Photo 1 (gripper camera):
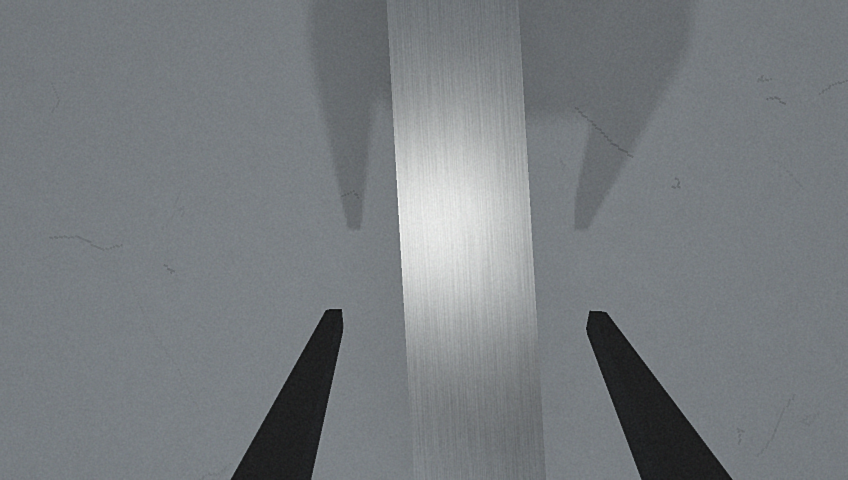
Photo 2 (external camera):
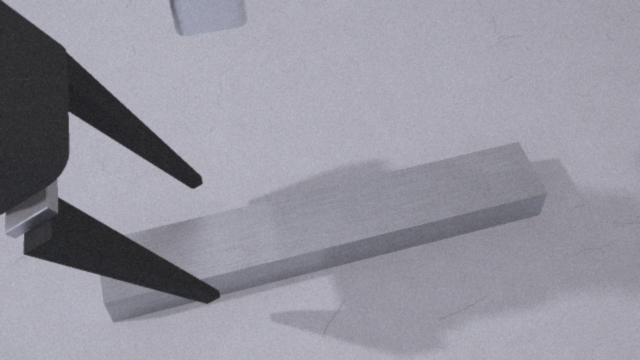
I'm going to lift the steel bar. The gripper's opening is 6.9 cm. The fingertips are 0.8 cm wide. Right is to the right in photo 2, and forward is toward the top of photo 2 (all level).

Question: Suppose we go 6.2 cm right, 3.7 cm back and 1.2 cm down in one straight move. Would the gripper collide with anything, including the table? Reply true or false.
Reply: true
